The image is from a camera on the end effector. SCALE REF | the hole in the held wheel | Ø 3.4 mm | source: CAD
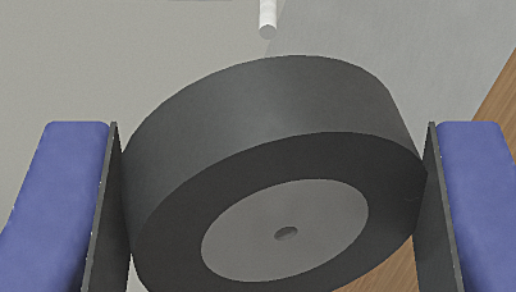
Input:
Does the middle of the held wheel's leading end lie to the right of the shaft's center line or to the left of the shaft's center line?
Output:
Left

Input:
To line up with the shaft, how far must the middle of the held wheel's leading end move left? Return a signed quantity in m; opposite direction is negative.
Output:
-0.0010

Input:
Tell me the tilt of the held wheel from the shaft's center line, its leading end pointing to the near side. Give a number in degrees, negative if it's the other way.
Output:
13

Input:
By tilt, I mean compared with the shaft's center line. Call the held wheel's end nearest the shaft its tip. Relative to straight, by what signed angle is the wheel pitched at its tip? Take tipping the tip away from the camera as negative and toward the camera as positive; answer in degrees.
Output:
+13°

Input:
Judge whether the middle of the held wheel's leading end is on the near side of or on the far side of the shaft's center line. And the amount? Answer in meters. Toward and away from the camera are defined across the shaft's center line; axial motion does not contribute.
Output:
Far side, 0.0012 m

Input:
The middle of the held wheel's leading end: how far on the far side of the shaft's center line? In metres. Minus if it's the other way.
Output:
0.0012

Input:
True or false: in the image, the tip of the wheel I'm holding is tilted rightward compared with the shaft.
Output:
False

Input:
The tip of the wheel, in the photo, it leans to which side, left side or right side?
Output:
left

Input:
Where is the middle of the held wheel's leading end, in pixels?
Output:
(260, 155)

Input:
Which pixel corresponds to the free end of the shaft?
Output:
(267, 32)

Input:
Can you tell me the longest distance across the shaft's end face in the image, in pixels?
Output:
18 px

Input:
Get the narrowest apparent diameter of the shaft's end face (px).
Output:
15 px

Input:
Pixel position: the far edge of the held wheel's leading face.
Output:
(251, 235)

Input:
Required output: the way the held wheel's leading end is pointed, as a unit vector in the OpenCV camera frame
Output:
[-0.26, -0.76, 0.59]

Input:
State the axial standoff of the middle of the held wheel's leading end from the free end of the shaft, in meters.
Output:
0.0333 m

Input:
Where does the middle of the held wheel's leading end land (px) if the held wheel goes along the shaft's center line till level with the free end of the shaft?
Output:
(262, 37)

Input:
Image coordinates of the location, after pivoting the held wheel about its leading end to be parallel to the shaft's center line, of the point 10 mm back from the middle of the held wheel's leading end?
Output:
(259, 200)
